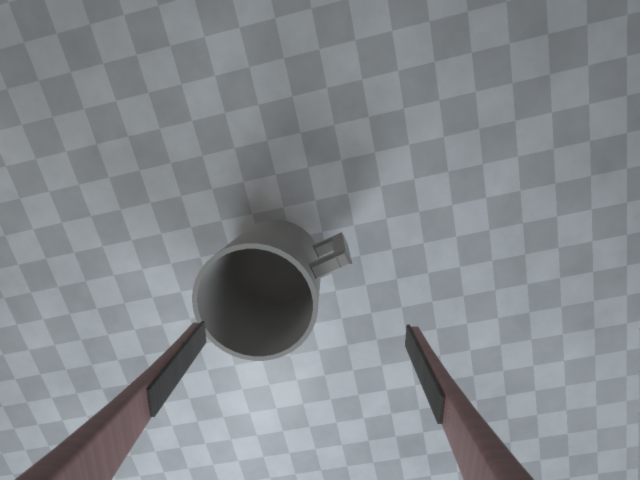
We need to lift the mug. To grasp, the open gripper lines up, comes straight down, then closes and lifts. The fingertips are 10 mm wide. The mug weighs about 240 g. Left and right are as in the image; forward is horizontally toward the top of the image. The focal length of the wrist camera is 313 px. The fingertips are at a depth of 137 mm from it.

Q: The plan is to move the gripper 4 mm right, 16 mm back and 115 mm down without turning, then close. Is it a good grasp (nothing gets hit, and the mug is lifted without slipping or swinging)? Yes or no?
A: Yes

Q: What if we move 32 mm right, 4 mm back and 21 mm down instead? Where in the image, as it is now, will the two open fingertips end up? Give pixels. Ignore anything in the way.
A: (285, 319) and (460, 321)

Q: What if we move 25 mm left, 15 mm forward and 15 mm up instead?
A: (122, 316) and (349, 320)

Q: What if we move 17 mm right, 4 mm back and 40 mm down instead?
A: (263, 301) and (418, 303)

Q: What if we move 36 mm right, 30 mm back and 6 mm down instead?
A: (290, 382) and (475, 386)
